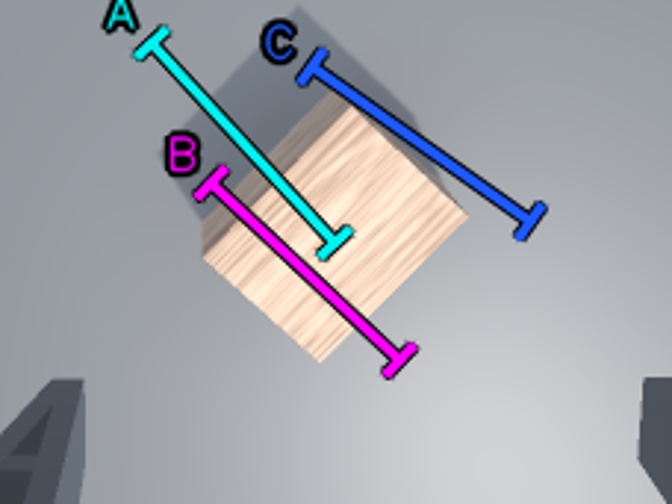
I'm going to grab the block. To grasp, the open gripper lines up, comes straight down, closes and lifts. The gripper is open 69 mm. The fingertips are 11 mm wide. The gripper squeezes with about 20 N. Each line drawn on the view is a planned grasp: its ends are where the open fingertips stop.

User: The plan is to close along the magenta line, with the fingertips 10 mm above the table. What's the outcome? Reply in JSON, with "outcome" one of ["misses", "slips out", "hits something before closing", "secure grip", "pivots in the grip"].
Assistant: {"outcome": "secure grip"}
